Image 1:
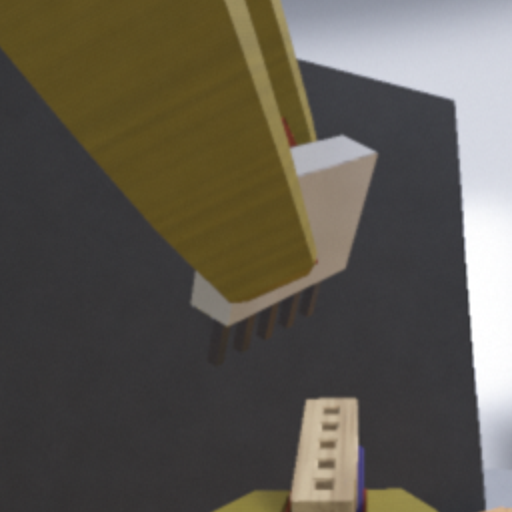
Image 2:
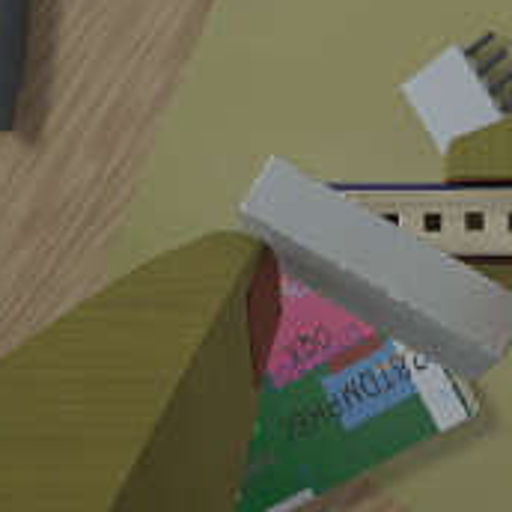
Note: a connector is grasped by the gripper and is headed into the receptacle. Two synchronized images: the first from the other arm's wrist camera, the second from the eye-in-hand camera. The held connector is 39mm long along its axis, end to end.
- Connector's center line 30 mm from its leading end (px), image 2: (380,269)
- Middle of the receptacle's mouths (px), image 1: (327,443)

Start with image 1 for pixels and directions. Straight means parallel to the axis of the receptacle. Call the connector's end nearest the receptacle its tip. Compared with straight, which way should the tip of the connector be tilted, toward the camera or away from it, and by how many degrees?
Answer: Toward the camera, 12.0°

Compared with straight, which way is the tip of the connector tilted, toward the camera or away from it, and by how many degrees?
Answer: Away from the camera, 12.0°
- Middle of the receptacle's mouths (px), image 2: (432,222)

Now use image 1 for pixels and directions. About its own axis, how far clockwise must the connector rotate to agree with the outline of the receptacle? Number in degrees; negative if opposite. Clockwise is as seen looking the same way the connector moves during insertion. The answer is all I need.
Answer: -30.3

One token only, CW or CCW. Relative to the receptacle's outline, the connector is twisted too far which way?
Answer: CW
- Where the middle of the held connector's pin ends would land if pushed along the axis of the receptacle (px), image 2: (372,295)

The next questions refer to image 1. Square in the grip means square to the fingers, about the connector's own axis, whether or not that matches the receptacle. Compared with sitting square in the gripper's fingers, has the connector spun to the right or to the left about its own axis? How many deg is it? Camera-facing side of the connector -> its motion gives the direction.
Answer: Left, 28.8°

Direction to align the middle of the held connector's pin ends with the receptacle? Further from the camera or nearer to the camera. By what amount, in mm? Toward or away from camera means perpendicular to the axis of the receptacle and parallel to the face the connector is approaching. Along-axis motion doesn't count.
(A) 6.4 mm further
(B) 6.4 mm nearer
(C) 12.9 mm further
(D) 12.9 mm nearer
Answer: D

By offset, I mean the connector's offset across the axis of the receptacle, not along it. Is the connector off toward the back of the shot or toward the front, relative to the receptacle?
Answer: Toward the back

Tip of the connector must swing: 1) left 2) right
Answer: 2

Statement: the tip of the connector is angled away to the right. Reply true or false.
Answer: false
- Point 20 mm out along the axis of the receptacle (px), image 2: (430,227)
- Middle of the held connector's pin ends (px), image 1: (263,336)
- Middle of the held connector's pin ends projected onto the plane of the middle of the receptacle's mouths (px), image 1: (271,420)
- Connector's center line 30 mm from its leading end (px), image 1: (292,204)
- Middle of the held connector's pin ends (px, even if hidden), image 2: (363,307)

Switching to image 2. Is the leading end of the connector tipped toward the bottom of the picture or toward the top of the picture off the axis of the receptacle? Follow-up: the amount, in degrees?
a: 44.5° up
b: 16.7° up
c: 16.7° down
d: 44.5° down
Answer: c

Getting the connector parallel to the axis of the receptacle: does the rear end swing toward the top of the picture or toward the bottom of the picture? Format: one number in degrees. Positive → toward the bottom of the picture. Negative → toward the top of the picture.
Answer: +16.7

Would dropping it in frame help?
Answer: No

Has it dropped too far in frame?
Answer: Yes
